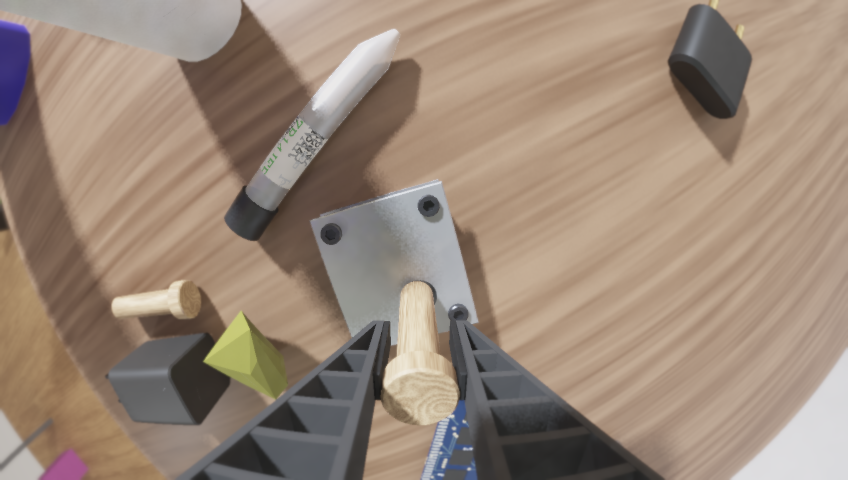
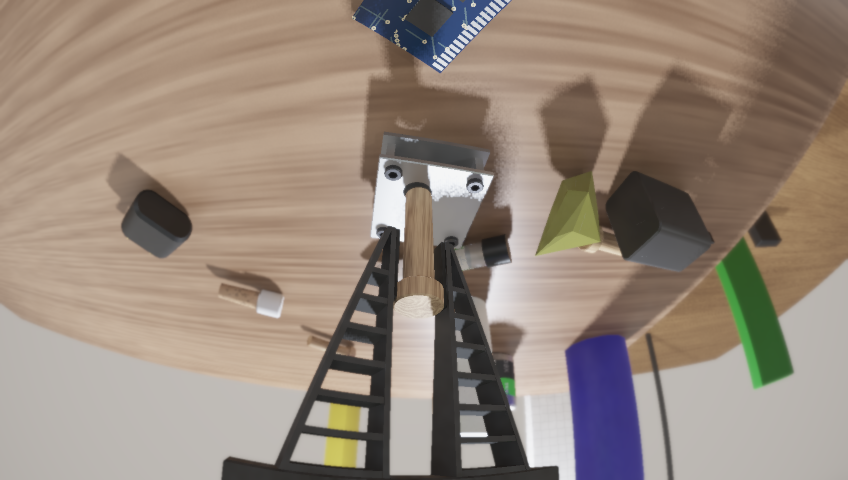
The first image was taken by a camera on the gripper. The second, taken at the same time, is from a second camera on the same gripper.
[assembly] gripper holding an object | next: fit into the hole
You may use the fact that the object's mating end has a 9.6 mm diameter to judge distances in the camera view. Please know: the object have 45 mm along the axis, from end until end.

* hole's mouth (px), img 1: (419, 296)
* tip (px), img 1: (416, 296)
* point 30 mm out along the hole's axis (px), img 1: (422, 345)
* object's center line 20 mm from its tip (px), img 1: (417, 330)
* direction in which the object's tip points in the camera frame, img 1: [-0.02, -0.29, 0.96]
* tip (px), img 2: (418, 197)
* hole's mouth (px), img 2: (417, 192)
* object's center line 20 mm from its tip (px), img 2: (418, 239)
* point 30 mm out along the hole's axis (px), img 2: (414, 261)
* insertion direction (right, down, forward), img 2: [0.03, -0.81, 0.59]
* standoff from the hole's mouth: 1.4 mm
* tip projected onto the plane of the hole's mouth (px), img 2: (418, 194)
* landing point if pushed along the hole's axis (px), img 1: (416, 294)
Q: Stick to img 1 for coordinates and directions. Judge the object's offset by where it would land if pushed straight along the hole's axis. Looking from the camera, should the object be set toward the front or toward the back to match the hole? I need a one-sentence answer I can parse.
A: It should be set toward the back.
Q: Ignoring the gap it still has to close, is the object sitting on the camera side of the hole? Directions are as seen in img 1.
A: Yes
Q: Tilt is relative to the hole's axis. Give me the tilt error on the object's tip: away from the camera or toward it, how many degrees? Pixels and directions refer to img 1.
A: Toward the camera, 4°
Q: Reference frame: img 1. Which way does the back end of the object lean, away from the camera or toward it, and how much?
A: Away from the camera, 4 degrees.
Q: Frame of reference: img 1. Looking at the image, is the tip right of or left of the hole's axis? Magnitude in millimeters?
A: 0.8 mm left
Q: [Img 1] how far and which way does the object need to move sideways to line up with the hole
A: 0.8 mm right
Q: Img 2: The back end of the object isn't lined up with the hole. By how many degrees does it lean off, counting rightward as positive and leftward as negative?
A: +2°
